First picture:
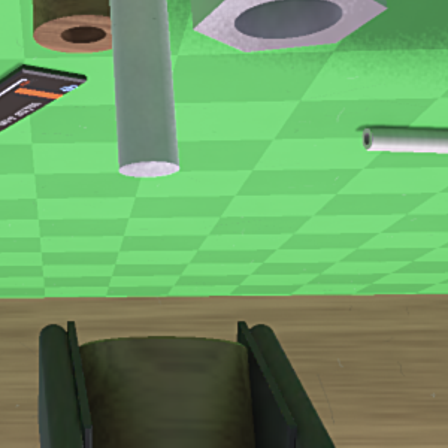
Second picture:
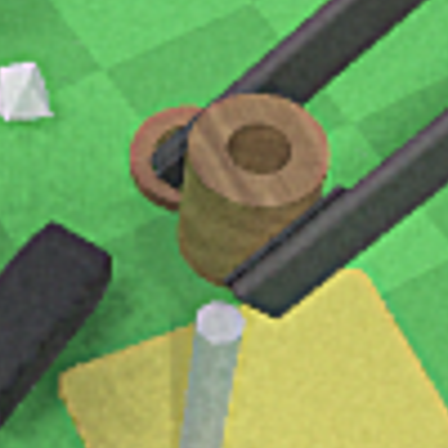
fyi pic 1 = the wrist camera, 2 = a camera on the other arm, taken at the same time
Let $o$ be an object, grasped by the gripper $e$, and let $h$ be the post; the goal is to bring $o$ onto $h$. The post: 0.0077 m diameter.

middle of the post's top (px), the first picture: (149, 169)
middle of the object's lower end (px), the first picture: (161, 347)
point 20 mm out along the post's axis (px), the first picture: (159, 332)
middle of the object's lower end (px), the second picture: (242, 238)
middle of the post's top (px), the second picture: (219, 322)
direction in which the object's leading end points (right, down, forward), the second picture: [-0.04, 0.46, 0.88]
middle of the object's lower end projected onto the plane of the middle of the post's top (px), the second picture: (229, 317)
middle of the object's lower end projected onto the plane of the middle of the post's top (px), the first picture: (149, 165)
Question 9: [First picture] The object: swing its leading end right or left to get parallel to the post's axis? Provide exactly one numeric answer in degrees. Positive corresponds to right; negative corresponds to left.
-1
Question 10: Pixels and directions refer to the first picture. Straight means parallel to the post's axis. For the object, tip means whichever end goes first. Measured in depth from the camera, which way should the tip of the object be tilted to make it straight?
Toward the camera
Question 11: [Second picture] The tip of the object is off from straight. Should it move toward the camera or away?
away
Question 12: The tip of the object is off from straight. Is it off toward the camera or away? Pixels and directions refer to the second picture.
toward
